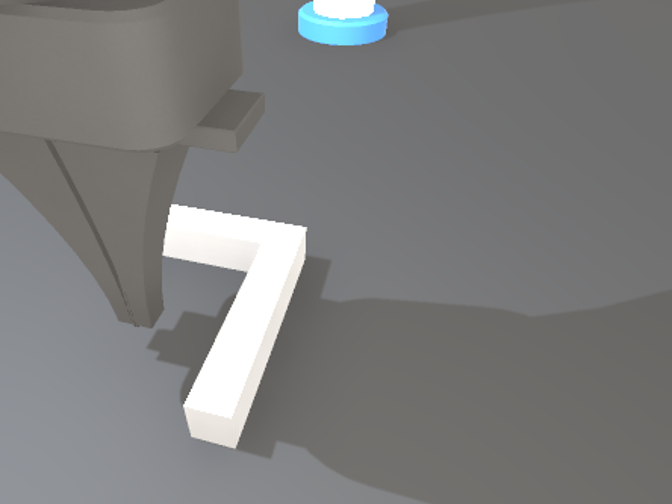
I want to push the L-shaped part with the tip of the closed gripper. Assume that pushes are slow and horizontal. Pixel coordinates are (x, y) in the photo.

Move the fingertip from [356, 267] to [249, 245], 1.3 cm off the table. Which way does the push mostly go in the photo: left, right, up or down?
left

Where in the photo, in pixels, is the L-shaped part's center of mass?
[227, 278]

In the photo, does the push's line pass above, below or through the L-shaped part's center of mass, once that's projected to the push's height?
Above it

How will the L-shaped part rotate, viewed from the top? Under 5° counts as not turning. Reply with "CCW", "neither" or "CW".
CCW
